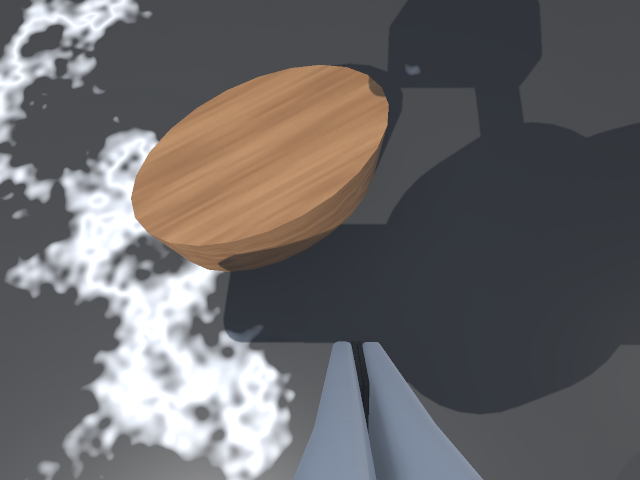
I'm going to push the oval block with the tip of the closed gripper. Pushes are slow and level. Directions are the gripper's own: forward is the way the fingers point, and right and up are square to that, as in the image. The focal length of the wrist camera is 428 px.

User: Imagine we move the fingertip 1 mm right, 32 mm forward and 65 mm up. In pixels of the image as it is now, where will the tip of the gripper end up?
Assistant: [356, 154]

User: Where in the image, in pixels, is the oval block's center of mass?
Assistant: [271, 176]

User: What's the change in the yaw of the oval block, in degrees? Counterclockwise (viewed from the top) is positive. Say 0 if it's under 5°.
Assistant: 27
